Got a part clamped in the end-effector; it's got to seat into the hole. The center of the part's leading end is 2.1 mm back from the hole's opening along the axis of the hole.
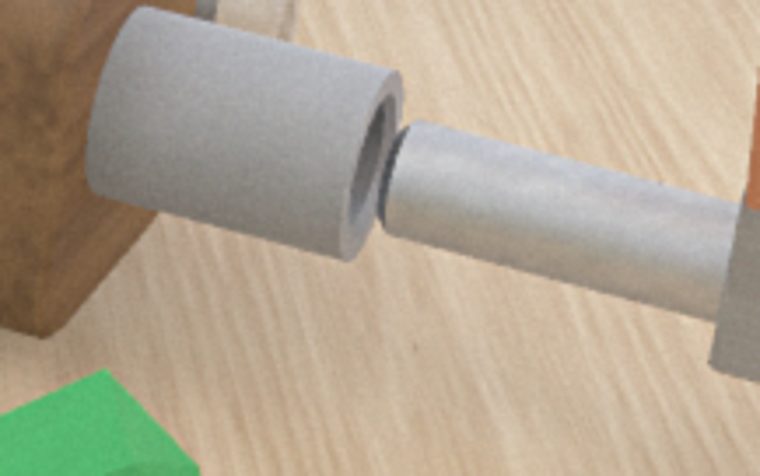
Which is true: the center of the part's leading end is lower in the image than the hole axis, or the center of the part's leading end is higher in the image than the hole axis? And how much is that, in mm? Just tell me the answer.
0 mm
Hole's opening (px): (372, 166)
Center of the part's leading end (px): (392, 174)
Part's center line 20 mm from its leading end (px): (587, 226)
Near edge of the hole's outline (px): (359, 162)
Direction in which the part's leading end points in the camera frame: [-0.94, -0.24, 0.22]
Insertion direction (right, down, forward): [-0.94, -0.24, 0.23]
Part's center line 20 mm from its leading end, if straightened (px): (587, 225)
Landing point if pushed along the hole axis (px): (372, 169)
